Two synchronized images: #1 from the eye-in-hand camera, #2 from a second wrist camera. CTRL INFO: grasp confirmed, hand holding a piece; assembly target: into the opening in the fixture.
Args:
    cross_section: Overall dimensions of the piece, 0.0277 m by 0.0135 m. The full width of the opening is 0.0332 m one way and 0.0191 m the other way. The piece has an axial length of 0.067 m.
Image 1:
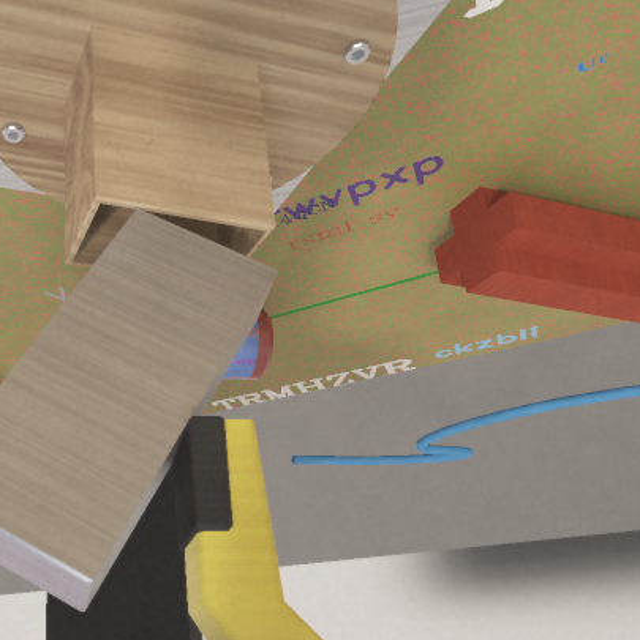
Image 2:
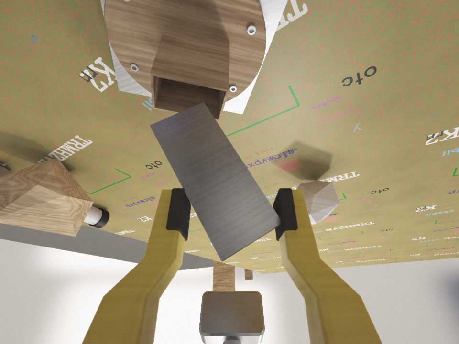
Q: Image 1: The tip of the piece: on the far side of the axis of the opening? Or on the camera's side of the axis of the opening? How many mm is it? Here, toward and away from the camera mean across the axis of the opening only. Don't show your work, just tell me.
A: 5.2 mm to the camera's side
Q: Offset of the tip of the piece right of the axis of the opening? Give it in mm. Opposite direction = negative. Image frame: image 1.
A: 6.0
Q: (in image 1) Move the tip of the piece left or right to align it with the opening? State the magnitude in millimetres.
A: 6.0 mm left
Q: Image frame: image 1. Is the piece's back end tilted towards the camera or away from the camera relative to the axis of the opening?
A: towards
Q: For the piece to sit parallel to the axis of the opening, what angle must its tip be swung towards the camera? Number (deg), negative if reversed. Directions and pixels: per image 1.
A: 17.6
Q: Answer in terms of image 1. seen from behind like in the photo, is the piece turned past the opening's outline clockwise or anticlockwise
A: anticlockwise
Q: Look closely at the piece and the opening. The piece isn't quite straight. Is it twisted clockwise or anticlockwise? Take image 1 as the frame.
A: anticlockwise
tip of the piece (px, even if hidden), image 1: [199, 264]
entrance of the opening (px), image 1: [166, 247]
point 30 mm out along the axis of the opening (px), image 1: [174, 386]
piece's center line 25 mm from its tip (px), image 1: [137, 355]
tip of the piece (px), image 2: [179, 120]
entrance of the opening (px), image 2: [189, 99]
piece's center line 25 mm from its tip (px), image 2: [203, 161]
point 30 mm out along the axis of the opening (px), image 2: [181, 148]
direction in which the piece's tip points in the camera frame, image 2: [-0.51, -0.81, 0.30]
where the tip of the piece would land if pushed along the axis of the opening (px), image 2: [181, 109]
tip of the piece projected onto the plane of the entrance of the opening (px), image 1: [196, 227]
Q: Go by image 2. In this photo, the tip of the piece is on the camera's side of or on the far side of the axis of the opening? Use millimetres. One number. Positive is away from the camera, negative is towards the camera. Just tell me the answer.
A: 7.4
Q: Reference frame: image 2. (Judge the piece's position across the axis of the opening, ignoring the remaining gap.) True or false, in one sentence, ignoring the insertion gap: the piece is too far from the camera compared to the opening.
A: True, it is too far from the camera.
